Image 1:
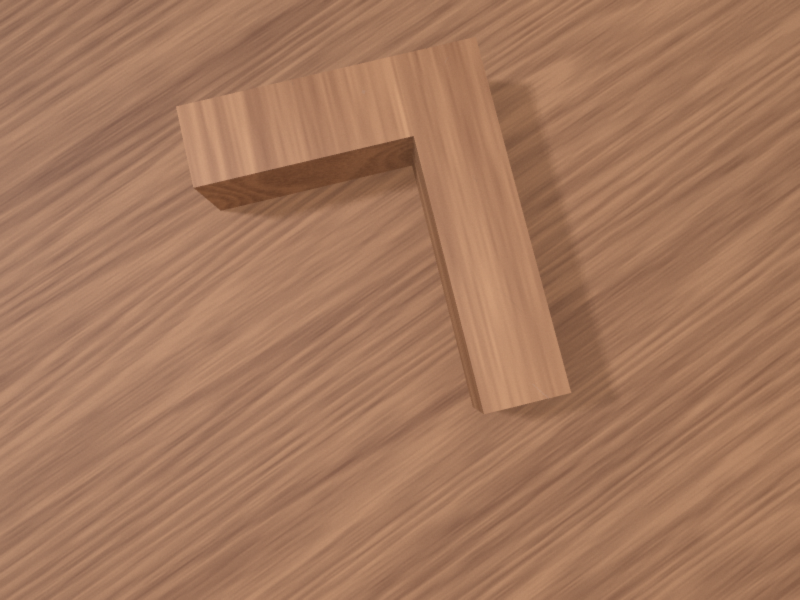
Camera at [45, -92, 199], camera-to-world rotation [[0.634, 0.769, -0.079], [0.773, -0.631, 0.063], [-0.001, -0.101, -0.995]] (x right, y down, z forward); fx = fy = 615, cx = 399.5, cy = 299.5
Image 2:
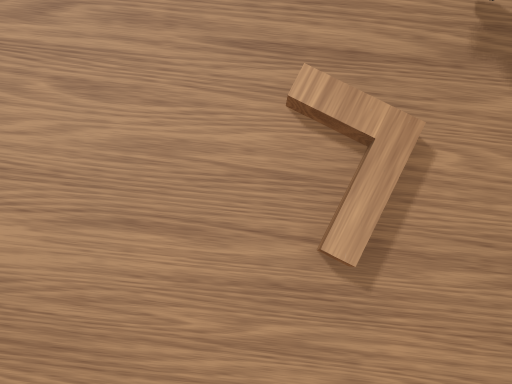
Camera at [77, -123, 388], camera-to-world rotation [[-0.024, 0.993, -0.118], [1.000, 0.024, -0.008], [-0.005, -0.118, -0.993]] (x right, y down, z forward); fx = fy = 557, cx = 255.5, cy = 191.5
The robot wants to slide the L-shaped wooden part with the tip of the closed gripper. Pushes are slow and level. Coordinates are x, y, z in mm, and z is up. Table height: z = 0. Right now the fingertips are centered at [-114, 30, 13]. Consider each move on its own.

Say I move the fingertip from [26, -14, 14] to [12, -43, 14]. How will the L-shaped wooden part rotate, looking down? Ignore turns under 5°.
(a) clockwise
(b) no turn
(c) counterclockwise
b

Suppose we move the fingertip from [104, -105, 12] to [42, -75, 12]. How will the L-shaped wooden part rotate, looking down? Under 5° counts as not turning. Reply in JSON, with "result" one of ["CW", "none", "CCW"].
{"result": "none"}
